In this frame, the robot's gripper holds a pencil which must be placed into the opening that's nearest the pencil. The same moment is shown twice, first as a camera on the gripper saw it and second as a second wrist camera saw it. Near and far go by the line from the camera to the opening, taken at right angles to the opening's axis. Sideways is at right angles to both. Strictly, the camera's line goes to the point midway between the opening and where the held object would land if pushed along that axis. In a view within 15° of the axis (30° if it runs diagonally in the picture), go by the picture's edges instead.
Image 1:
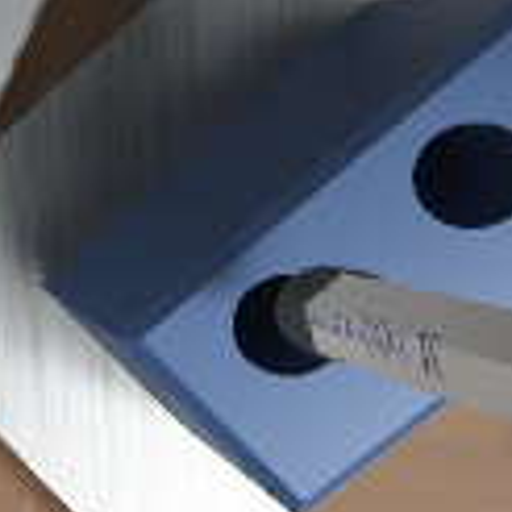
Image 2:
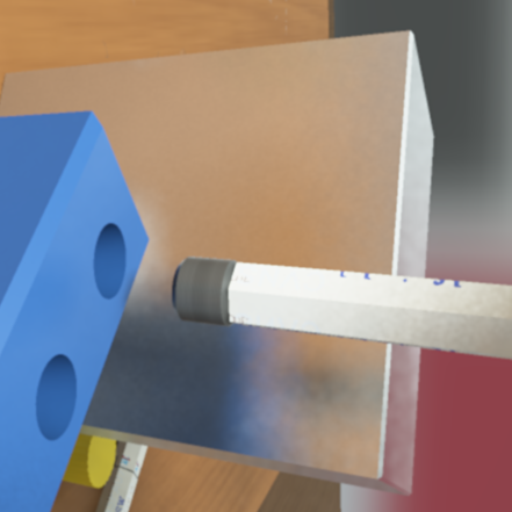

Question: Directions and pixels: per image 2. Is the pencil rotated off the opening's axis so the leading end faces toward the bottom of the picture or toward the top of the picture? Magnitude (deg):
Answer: Up, 2°

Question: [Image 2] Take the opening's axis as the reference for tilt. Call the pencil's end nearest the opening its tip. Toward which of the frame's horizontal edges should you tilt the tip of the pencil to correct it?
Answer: Toward the bottom edge

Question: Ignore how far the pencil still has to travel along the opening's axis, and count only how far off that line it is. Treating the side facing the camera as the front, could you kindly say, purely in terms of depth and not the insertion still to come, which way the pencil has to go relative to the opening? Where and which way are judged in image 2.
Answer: Toward the front

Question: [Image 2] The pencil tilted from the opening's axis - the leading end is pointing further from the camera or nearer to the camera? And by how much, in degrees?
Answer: 0°

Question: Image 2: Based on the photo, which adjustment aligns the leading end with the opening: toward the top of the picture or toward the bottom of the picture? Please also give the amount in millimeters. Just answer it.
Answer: Up, 3.5 mm

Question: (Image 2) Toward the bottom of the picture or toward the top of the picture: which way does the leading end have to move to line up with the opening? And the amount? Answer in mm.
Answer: Up, 3.5 mm

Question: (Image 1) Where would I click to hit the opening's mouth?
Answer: (289, 325)

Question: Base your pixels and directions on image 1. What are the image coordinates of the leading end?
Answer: (321, 309)

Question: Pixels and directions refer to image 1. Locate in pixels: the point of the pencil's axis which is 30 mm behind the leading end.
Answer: (460, 349)

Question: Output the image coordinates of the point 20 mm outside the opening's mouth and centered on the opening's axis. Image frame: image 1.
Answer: (362, 357)

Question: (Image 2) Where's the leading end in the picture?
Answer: (180, 288)

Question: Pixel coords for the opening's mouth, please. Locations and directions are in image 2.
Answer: (110, 261)

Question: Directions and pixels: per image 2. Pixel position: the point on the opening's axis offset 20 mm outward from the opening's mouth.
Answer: (238, 267)

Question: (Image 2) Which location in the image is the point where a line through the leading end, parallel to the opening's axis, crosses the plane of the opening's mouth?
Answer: (112, 283)

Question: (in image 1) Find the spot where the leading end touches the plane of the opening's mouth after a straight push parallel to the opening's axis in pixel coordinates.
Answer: (283, 294)
